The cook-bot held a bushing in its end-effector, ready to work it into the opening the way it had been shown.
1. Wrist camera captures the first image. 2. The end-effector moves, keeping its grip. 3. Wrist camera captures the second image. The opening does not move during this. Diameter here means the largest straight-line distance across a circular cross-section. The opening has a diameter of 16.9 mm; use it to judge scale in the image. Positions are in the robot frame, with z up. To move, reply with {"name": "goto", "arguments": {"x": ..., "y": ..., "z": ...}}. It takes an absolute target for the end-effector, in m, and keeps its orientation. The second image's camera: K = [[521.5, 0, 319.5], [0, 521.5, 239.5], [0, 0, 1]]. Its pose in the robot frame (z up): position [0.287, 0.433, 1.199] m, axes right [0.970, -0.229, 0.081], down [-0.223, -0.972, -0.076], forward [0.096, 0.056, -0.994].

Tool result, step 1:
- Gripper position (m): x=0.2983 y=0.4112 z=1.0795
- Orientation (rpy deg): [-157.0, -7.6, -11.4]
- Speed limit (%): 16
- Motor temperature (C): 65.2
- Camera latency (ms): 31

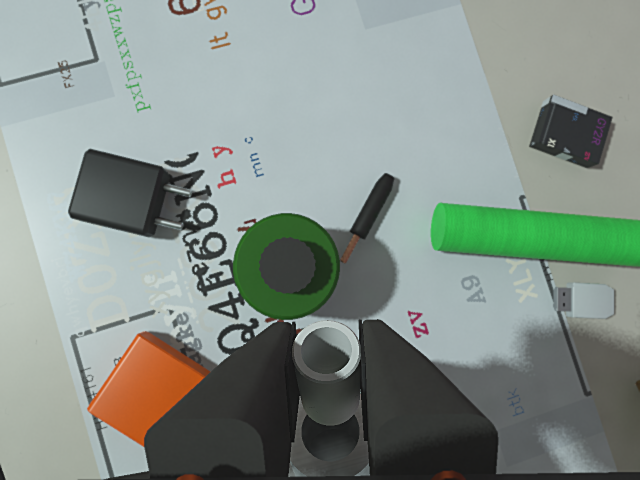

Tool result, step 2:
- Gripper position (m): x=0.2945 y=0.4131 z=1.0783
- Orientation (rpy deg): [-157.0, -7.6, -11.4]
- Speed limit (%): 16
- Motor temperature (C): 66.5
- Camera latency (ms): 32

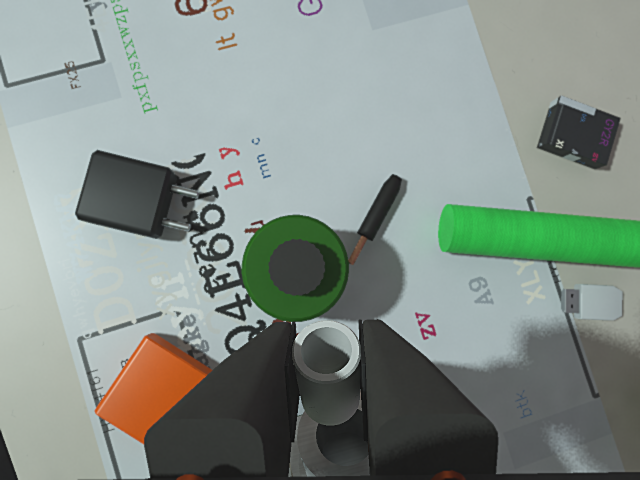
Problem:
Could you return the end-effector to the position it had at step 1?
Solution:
{"name": "goto", "arguments": {"x": 0.2983, "y": 0.4112, "z": 1.0795}}
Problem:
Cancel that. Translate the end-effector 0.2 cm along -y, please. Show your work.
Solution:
Now at x=0.2945 y=0.4131 z=1.0783
Move by x=0.0000 y=-0.0020 z=0.0000
x: 0.2945 + 0.0000 = 0.2945
y: 0.4131 - 0.0020 = 0.4111
z: 1.0783 + 0.0000 = 1.0783
Final answer: {"name": "goto", "arguments": {"x": 0.2945, "y": 0.4111, "z": 1.0783}}
